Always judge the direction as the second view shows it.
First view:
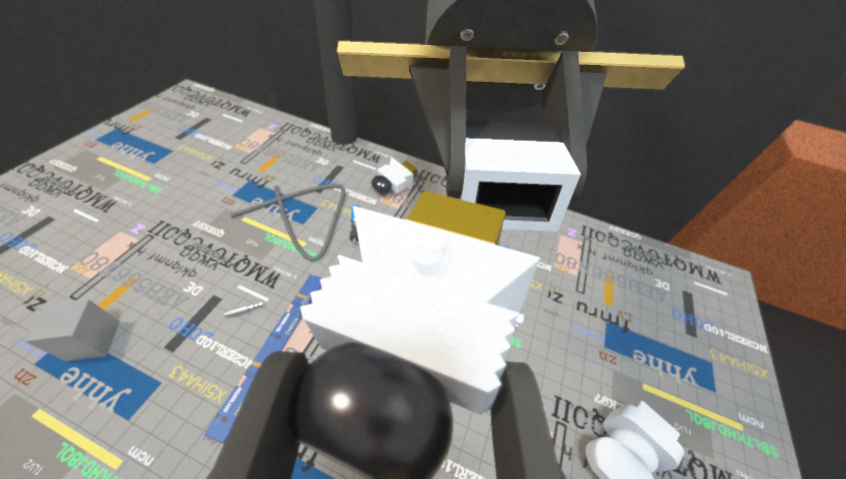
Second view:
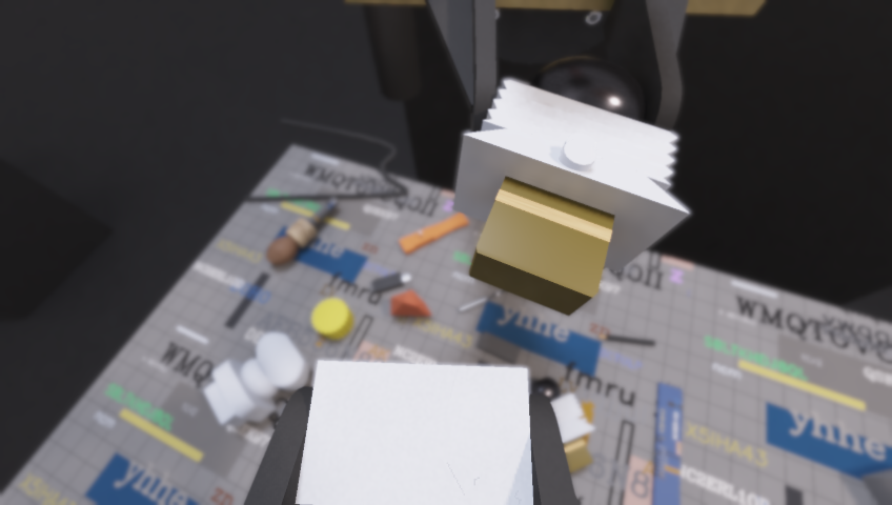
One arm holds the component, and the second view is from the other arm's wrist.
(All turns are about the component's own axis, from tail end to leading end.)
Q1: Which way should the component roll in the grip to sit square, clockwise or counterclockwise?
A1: Counterclockwise
